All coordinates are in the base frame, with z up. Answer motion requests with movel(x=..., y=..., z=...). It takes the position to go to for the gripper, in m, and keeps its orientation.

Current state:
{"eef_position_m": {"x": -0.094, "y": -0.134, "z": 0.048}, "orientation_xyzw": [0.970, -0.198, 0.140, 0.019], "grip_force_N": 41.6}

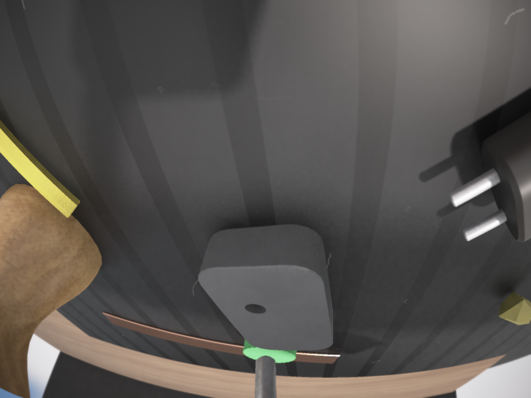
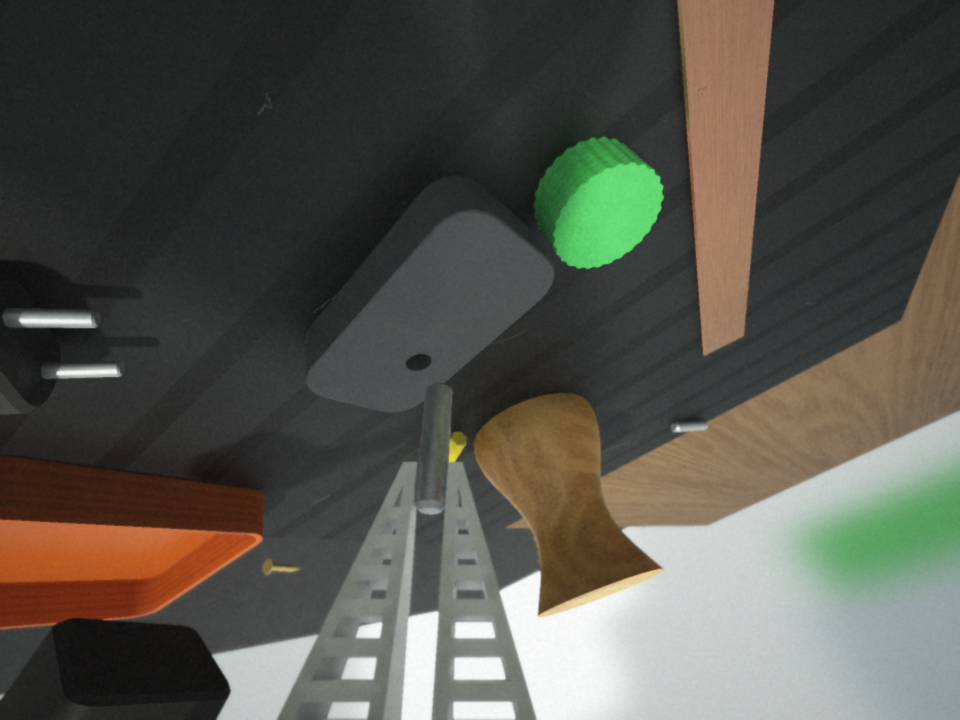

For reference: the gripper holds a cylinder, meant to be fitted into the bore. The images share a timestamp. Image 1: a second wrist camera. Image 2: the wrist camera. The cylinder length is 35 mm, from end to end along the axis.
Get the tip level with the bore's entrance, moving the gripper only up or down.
movel(x=-0.094, y=-0.134, z=0.030)
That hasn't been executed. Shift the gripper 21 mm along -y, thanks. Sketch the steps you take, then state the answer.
Now at {"x": -0.094, "y": -0.134, "z": 0.048}
Move by {"x": 0.000, "y": -0.021, "z": 0.000}
x: -0.094 + 0.000 = -0.094
y: -0.134 - 0.021 = -0.155
z: 0.048 + 0.000 = 0.048
So: movel(x=-0.094, y=-0.155, z=0.048)
